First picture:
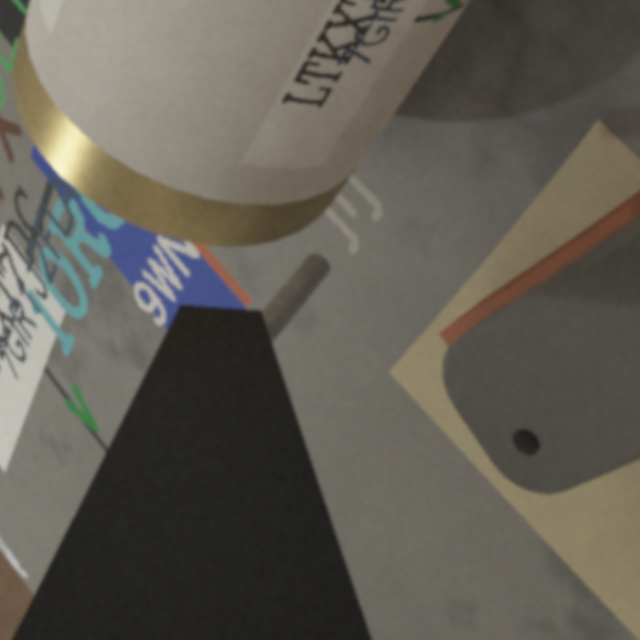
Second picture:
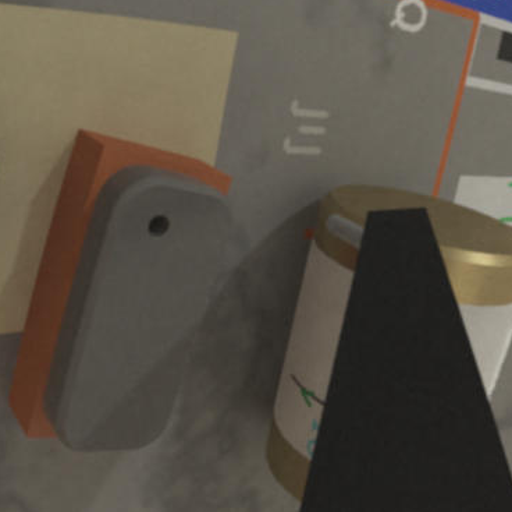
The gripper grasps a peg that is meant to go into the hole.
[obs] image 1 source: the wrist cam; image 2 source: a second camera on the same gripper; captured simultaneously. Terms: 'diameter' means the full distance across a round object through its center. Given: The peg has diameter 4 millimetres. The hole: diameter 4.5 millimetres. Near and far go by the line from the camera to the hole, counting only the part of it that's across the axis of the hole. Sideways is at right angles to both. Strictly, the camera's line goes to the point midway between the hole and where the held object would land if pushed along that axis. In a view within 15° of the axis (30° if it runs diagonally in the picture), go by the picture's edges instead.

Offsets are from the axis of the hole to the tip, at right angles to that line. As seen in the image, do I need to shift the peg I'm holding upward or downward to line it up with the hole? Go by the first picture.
downward

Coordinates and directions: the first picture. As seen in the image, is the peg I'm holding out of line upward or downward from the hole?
upward

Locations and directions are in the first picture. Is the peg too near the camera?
No

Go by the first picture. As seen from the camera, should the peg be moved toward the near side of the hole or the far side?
near
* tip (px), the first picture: [318, 264]
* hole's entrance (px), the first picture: [526, 442]
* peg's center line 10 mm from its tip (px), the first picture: [284, 305]
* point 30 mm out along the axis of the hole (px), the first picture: [404, 561]
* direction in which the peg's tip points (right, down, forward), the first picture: [0.53, -0.49, 0.69]
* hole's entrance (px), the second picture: [158, 226]
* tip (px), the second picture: [334, 223]
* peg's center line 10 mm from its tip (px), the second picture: [355, 235]
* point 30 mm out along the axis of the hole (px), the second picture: [244, 291]
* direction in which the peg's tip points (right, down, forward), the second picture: [-0.46, -0.26, 0.85]
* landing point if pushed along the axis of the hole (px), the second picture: [319, 215]
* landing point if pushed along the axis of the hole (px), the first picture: [340, 251]

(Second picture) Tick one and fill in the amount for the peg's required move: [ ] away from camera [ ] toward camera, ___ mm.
Toward camera, 35 mm

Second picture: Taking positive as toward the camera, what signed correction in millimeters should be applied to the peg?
+35 mm
